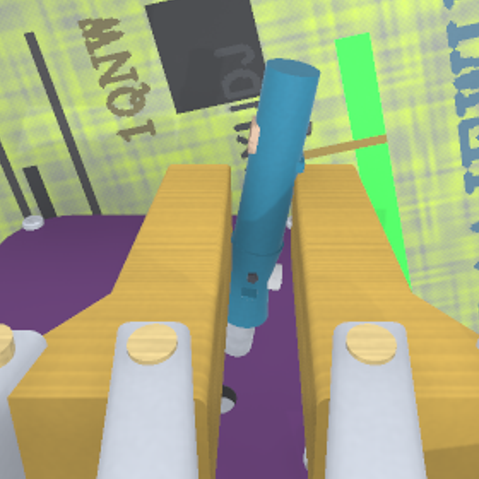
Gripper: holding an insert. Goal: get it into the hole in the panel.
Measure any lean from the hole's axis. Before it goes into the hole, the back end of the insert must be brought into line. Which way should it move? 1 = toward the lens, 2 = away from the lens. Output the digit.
2
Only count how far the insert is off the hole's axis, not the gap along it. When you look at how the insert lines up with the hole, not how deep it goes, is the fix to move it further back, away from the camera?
No
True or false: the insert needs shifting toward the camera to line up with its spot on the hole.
True
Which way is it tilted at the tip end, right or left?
left
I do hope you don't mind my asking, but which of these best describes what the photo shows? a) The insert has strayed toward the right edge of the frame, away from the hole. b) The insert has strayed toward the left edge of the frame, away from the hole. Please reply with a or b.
a
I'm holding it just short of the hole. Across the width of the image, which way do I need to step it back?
To the left.
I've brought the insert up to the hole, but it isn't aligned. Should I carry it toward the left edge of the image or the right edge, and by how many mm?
The left edge, 3.2 mm
